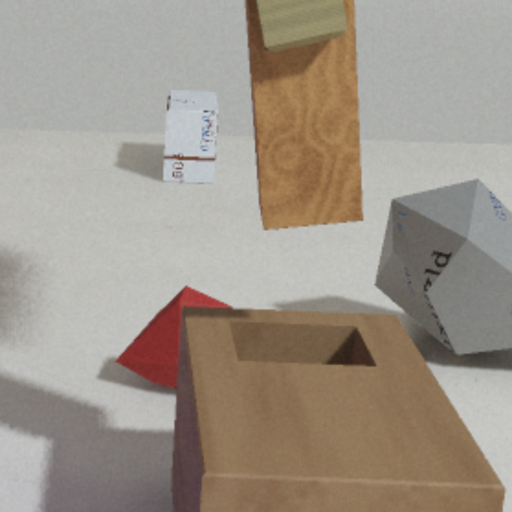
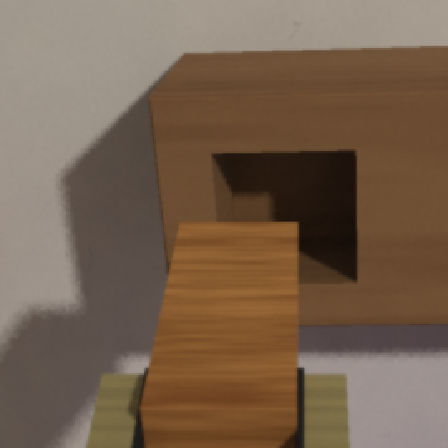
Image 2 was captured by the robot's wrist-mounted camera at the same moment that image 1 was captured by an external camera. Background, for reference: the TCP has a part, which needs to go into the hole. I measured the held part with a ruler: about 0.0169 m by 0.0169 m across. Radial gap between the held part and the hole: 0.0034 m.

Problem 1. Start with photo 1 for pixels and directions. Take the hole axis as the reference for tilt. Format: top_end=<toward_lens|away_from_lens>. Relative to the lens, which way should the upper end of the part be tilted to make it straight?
top_end=away_from_lens

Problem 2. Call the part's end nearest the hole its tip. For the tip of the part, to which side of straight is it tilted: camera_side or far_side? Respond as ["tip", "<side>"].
["tip", "far_side"]

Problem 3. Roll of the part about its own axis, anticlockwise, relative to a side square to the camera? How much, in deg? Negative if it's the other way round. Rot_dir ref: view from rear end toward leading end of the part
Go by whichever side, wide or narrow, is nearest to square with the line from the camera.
4

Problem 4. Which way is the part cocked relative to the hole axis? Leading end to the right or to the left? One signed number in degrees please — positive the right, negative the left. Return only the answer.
8

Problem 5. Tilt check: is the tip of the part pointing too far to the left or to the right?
right

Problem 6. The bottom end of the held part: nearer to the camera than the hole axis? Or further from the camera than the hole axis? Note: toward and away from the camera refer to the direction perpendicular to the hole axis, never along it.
further

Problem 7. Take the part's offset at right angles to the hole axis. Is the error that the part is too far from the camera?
Yes
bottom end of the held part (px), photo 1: (309,212)
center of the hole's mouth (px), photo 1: (299,342)
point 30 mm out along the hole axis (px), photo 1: (315,173)
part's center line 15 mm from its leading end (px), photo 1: (304,127)
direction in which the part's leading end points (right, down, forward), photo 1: [0.11, 0.91, 0.40]
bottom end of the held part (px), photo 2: (240,271)
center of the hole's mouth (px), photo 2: (286,220)
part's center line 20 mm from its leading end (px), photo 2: (232,353)
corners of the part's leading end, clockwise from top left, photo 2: (179,221), (297,221), (298,318), (187,318)
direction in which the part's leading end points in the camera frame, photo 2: [0.00, -0.57, 0.82]
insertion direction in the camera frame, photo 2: [0.05, -0.44, 0.90]
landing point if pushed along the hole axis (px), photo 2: (254,218)
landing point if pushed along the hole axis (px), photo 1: (298,334)
